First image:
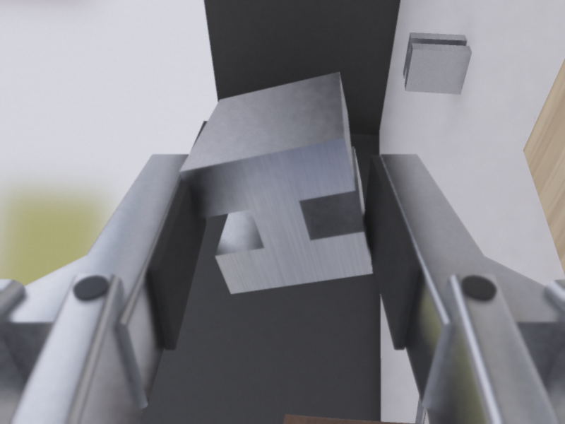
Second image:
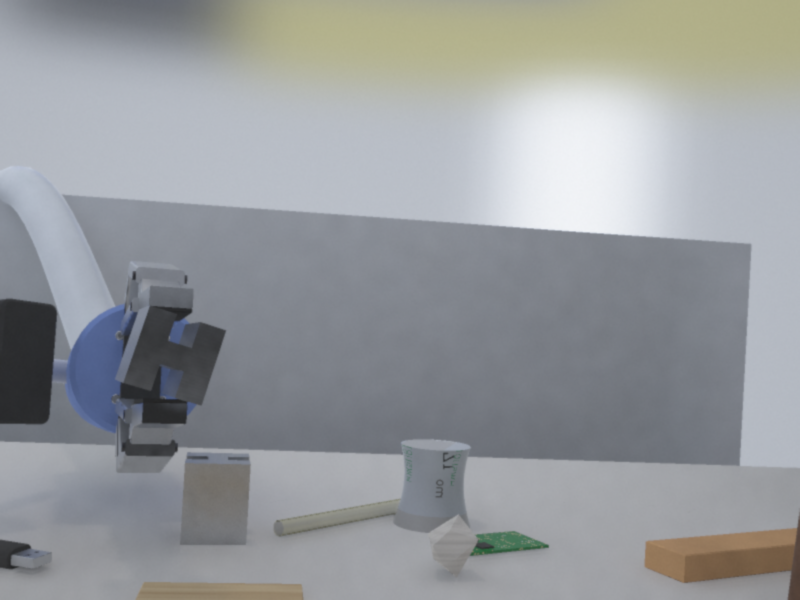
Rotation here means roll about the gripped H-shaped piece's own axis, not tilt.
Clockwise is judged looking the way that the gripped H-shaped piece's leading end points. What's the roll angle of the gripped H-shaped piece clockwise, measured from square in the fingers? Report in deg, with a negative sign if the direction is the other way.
-15

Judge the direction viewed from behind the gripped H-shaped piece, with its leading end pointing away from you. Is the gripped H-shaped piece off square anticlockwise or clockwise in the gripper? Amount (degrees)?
15° anticlockwise
